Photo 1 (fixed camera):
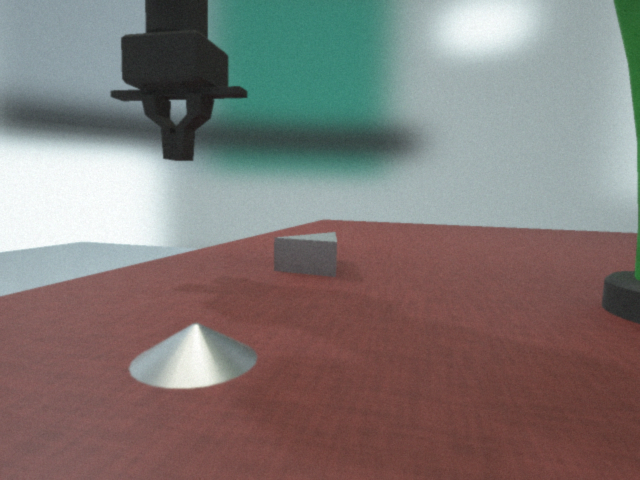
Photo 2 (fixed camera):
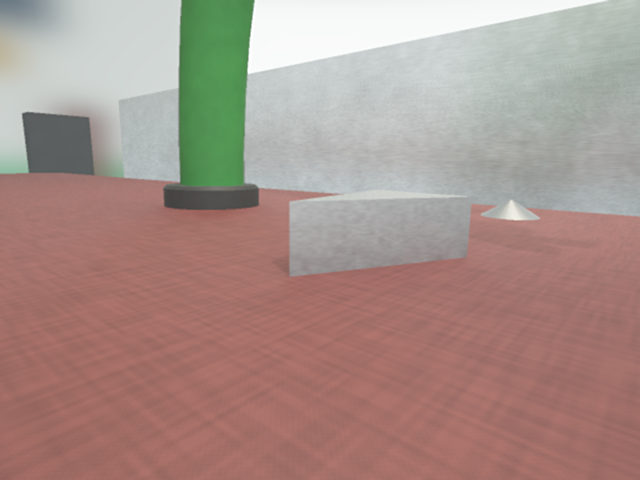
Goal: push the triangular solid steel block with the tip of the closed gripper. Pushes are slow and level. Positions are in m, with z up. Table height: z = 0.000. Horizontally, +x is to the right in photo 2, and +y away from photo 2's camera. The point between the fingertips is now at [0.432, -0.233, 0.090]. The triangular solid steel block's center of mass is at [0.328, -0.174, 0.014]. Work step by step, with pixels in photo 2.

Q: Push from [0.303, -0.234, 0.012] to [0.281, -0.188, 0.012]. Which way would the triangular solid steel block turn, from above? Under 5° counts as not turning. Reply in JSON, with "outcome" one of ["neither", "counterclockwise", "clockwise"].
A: Center of mass: [384, 225]
Path: [333, 259] to [279, 233]
Looking along the push, its line passes 0.048 m left of the center of mass.
Pushing on the left turns it clockwise.
Answer: {"outcome": "clockwise"}
